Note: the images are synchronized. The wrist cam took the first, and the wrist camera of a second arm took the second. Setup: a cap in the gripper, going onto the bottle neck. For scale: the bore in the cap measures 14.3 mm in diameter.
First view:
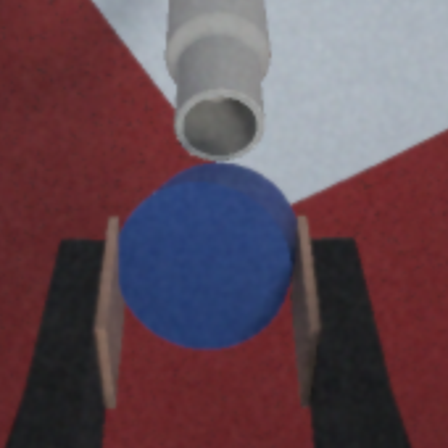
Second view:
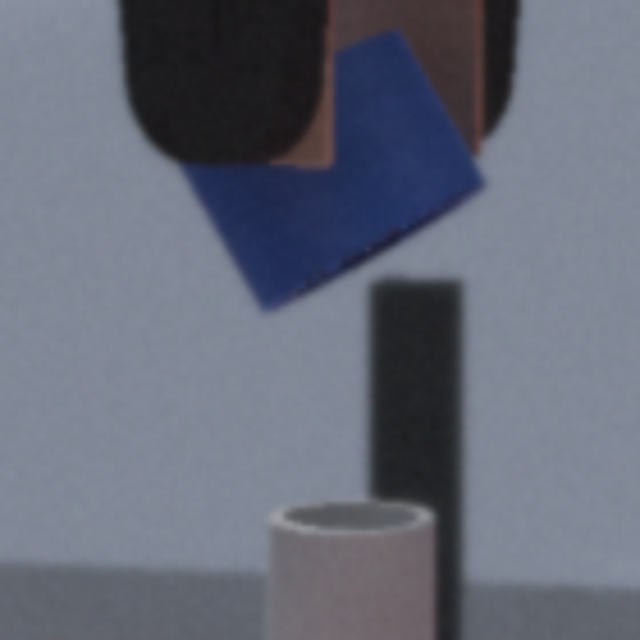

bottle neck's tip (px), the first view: (219, 127)
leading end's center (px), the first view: (220, 238)
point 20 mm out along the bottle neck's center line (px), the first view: (222, 225)
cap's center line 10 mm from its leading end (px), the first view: (206, 260)
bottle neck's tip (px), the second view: (351, 515)
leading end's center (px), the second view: (376, 250)
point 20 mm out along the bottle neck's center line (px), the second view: (352, 248)
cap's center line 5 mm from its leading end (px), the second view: (342, 191)
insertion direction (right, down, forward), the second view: [-0.01, 1.00, 0.08]
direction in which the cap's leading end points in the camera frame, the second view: [0.50, 0.87, -0.03]
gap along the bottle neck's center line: 20.0 mm
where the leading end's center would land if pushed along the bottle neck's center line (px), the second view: (375, 518)
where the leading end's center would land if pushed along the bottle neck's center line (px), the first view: (218, 139)

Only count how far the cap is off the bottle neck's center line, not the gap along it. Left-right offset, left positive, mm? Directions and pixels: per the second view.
-1.8 mm

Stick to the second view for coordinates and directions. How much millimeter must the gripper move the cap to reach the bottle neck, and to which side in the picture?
1.8 mm to the left

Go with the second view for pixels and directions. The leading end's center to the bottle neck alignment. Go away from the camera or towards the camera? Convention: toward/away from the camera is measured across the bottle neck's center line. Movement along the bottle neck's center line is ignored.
away

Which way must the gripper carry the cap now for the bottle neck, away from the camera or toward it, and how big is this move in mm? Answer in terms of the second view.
Away from the camera, 1.4 mm.

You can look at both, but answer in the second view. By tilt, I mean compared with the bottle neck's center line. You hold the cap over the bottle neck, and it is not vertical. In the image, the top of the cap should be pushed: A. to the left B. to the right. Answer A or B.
B

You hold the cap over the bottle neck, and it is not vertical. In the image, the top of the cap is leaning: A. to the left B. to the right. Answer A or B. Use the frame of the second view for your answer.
A

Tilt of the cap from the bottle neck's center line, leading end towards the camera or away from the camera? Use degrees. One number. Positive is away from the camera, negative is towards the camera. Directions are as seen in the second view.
-8.0

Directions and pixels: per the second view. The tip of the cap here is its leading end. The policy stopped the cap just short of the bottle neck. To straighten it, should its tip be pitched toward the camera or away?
Its tip should be pitched away from the camera.
